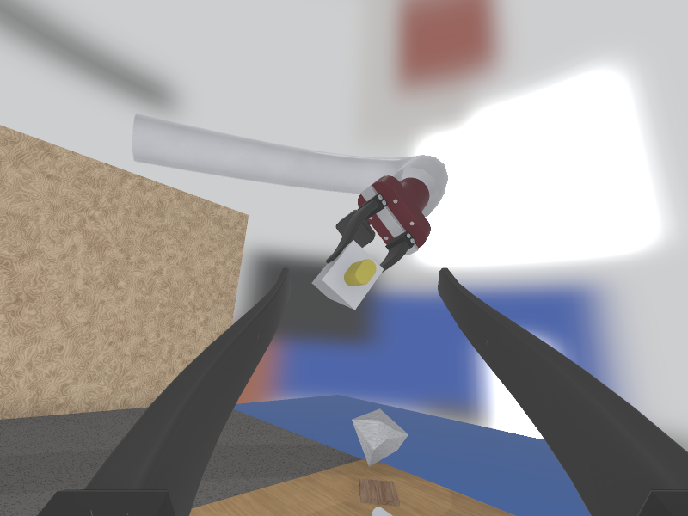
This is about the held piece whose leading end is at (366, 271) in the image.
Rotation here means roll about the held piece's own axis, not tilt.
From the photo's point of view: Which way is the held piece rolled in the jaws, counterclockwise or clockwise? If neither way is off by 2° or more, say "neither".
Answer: Counterclockwise
